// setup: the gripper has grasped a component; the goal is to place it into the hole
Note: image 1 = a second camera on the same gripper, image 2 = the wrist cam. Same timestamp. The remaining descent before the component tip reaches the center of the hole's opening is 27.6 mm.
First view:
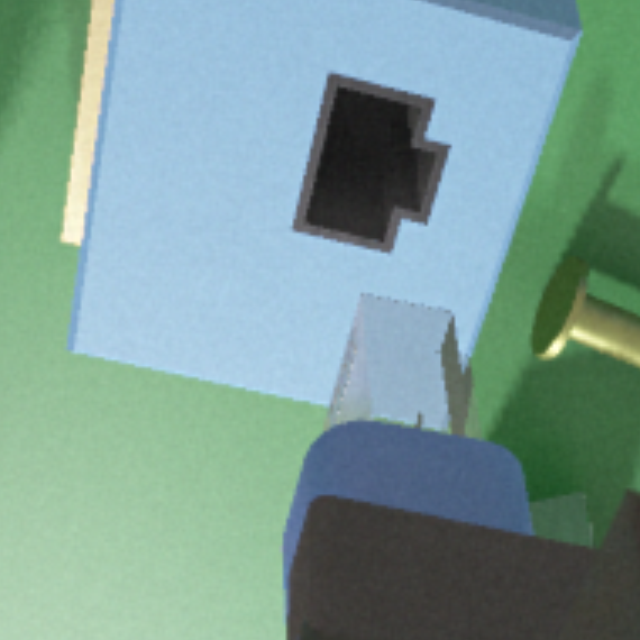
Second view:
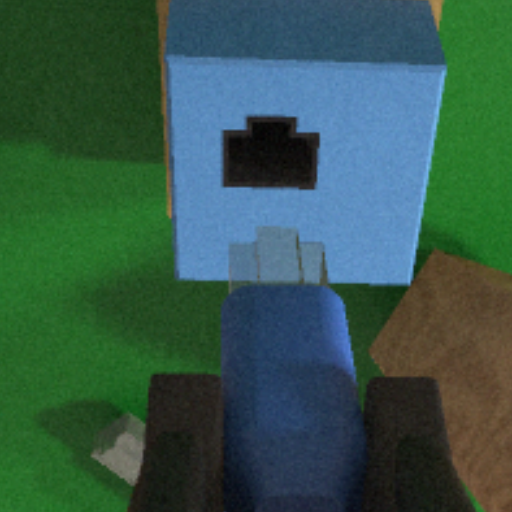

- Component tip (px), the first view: (385, 369)
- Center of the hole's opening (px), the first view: (361, 166)
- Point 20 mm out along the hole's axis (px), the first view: (364, 304)
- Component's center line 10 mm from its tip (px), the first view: (395, 460)
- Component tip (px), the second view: (274, 265)
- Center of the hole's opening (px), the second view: (270, 160)
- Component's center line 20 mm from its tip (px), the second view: (283, 363)
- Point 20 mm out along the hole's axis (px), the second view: (272, 241)
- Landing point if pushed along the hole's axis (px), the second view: (270, 150)
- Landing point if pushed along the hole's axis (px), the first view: (378, 171)
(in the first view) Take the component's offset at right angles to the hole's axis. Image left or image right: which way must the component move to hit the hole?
Image left
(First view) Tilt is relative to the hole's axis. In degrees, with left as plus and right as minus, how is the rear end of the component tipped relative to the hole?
-3°
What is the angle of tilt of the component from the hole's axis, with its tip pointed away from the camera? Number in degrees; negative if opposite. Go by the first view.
-2
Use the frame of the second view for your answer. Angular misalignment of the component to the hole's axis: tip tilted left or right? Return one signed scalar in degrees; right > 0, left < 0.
-2
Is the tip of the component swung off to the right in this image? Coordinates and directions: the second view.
No.
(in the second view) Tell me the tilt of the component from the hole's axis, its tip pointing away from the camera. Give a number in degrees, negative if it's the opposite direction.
3
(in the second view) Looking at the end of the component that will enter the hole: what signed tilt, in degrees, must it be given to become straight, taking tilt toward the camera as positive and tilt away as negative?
3°
